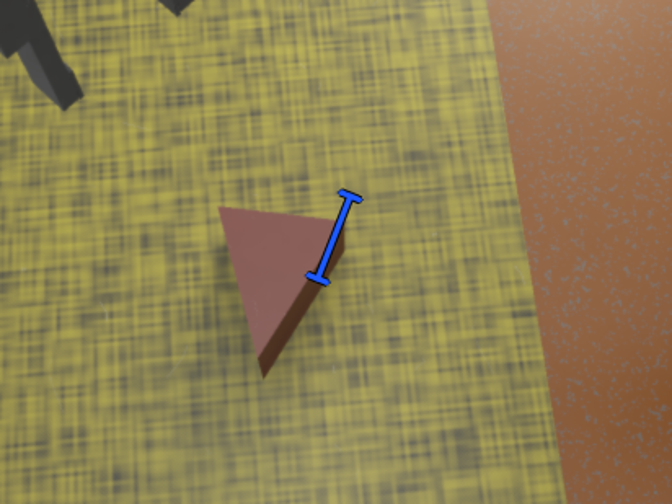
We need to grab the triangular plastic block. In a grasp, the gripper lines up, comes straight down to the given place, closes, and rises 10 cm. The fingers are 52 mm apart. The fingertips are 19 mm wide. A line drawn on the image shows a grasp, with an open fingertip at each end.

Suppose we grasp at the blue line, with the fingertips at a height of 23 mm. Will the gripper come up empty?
Yes.
